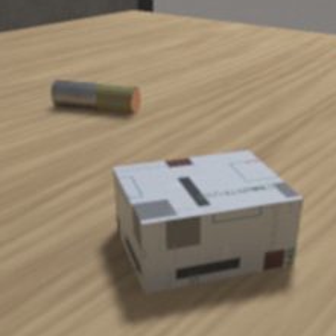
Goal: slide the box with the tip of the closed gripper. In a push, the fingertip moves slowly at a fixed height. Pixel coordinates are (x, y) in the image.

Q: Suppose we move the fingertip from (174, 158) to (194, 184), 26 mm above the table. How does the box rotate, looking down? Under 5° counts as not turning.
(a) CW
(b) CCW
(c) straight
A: c
